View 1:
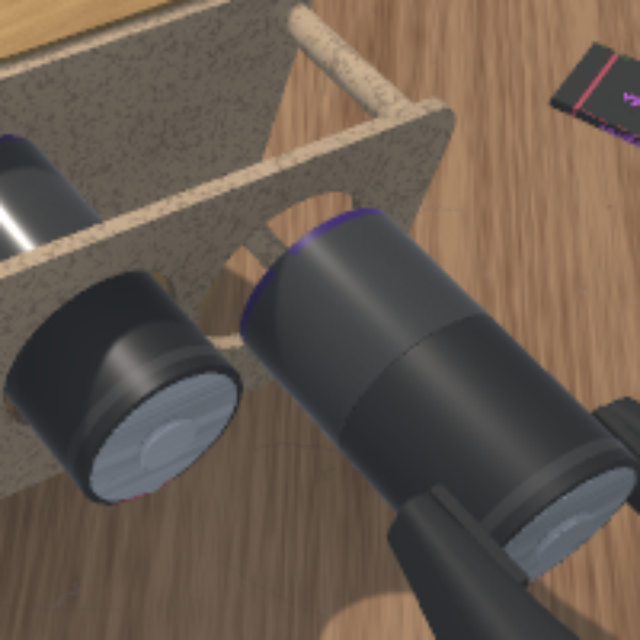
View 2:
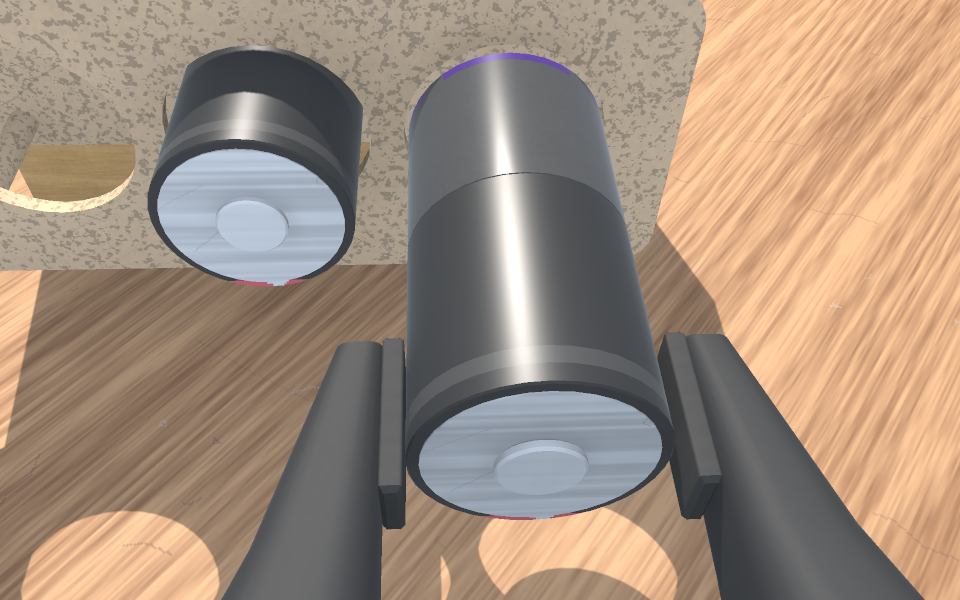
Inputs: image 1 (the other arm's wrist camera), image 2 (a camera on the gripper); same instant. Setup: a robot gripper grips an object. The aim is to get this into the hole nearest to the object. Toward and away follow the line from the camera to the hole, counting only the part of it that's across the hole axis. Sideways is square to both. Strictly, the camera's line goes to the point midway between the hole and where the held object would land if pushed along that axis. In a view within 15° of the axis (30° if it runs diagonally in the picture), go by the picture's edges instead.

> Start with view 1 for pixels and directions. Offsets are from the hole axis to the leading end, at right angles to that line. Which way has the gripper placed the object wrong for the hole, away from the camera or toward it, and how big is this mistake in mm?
Toward the camera, 4 mm.
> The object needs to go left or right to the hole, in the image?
Left
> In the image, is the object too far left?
No
